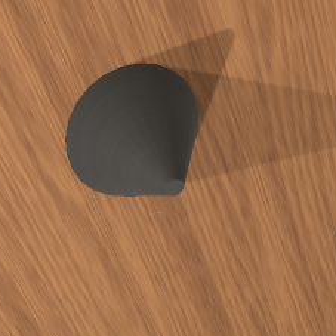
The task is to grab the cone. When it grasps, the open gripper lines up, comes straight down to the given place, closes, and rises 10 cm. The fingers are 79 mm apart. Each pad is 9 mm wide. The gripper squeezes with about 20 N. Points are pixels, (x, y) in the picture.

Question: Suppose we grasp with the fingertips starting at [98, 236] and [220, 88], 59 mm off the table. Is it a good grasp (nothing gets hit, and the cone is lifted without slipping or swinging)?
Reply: Yes.
